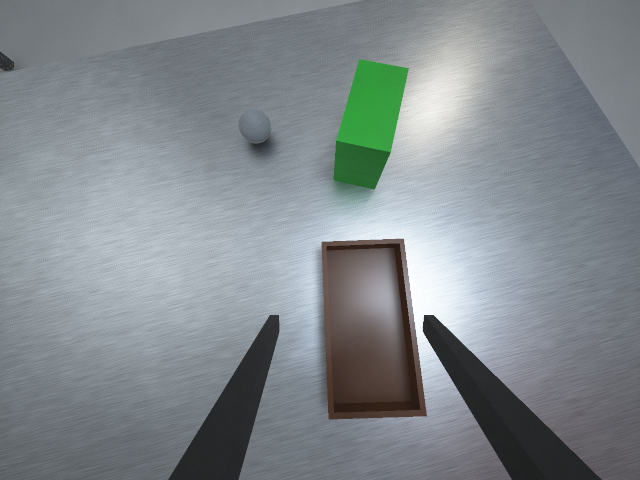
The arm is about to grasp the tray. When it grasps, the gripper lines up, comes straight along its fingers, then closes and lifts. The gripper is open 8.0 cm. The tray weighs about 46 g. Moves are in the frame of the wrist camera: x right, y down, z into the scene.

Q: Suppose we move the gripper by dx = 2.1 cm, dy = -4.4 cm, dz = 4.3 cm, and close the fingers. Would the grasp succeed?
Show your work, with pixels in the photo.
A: Open fingertips: (317, 243) and (426, 242)
Their height above the table: 4.2 cm
Way in: clear.
Between the pads: nothing. They close 2.3 cm short of it.
Answer: No

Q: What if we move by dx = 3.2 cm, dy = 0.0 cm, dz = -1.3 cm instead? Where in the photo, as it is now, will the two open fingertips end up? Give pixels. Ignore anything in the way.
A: (338, 330) and (498, 331)

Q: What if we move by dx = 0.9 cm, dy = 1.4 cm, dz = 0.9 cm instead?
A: (296, 339) and (431, 340)
